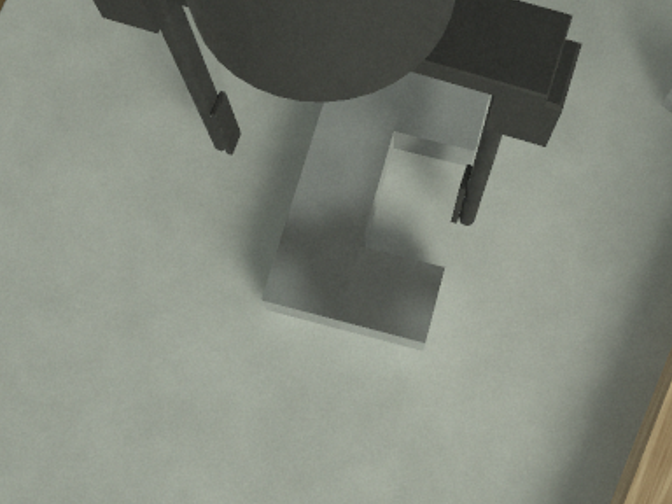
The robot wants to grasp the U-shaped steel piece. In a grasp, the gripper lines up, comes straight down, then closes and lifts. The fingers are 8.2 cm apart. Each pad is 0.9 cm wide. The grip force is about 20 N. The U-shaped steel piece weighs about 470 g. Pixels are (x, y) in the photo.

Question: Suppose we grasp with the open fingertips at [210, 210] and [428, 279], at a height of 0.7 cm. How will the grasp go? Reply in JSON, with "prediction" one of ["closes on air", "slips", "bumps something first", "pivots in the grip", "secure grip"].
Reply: {"prediction": "bumps something first"}
